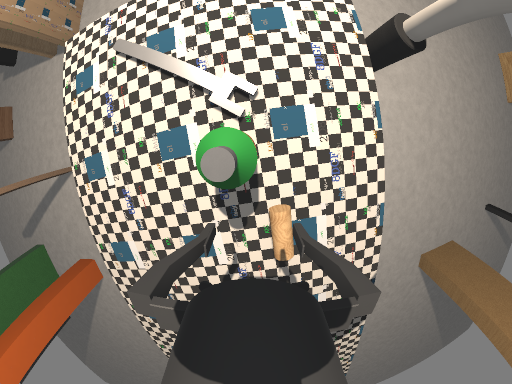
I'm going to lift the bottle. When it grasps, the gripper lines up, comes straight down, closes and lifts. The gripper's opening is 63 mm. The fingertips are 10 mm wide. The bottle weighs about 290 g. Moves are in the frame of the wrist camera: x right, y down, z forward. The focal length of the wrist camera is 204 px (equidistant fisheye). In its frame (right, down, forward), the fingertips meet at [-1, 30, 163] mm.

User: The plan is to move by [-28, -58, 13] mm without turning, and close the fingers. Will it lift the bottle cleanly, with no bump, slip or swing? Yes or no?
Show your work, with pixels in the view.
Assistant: Open fingertips: [188, 160] and [258, 159]
Their height above the table: 138 mm
Way in: clear.
The fingers overlap it by 20 mm from their tips.
Width at the pads: 27 mm
Once gripped, the pads press on it head-on.
Weight: about 290 g
Center of mass: [230, 154], 2 mm horizontally from the middle of where it's gripped
The pads can hold that.
Answer: Yes

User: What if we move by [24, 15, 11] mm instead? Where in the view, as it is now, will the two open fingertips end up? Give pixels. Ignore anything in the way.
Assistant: [246, 243] and [316, 241]

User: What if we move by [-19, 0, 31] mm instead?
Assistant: [203, 222] and [267, 223]

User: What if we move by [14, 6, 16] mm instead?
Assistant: [234, 231] and [304, 231]

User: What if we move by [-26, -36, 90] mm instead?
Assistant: [209, 187] and [258, 187]

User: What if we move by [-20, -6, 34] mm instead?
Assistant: [202, 215] and [265, 216]

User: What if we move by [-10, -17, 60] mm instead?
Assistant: [217, 203] and [274, 203]

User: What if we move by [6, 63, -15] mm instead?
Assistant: [223, 304] and [299, 303]

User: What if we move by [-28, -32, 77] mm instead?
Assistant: [205, 189] and [257, 190]
